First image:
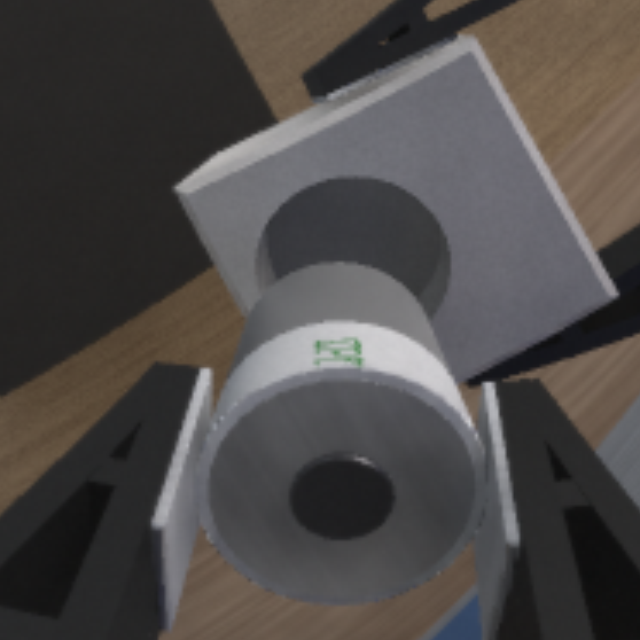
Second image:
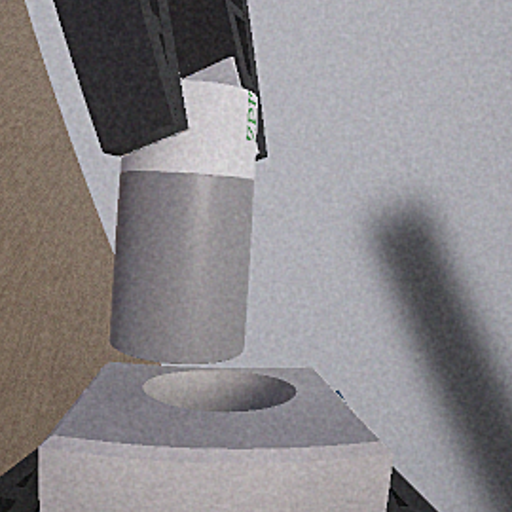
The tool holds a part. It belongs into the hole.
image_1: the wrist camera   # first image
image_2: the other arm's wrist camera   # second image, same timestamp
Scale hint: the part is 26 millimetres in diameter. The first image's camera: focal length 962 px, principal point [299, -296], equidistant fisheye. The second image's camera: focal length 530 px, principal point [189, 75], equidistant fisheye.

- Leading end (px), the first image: [336, 348]
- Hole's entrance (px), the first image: [352, 268]
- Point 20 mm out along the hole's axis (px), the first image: [350, 306]
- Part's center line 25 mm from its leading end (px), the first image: [338, 406]
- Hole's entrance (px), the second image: [219, 388]
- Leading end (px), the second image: [176, 346]
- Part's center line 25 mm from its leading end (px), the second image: [184, 221]
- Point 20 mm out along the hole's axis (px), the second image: [224, 284]
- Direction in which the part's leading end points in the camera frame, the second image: [-0.06, 0.97, -0.24]
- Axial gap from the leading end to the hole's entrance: 6.6 mm
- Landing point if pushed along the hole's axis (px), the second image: [175, 377]
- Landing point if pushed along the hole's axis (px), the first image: [338, 334]
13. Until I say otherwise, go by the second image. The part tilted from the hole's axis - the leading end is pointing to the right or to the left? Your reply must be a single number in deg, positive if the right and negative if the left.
-1
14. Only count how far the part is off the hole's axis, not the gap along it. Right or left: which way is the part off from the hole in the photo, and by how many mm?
Left, 8.4 mm
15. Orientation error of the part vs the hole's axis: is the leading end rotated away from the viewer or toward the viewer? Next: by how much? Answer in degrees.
3 degrees away
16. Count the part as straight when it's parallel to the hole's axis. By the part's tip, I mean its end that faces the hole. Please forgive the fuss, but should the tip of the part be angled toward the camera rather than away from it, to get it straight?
Yes
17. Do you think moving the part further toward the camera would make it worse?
No
